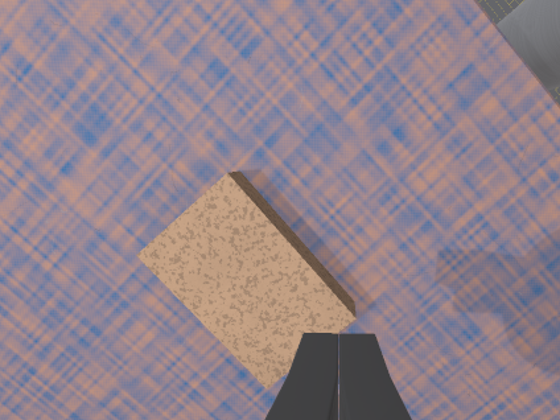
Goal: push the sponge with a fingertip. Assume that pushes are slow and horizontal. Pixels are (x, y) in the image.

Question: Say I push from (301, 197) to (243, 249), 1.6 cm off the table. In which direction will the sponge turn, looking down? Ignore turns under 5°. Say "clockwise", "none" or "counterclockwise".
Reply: counterclockwise
